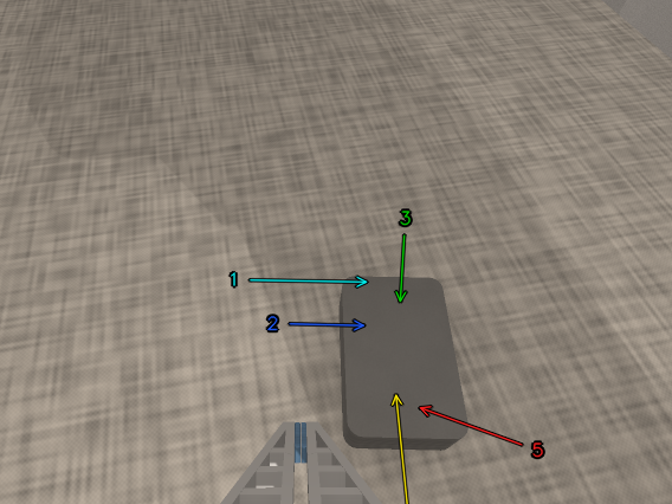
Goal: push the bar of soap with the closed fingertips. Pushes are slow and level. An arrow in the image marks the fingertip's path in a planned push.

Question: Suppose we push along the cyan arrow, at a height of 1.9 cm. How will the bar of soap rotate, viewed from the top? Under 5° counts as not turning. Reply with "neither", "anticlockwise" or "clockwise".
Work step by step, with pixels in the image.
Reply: The push goes from (250, 280) to (366, 282).
In the image, it goes mostly right.
The center of mass is at (394, 358). Projected to the push's height, it's at (397, 352).
The push's line passes above the center of mass.
Pushing right, above the center of mass, turns it clockwise.
Answer: clockwise
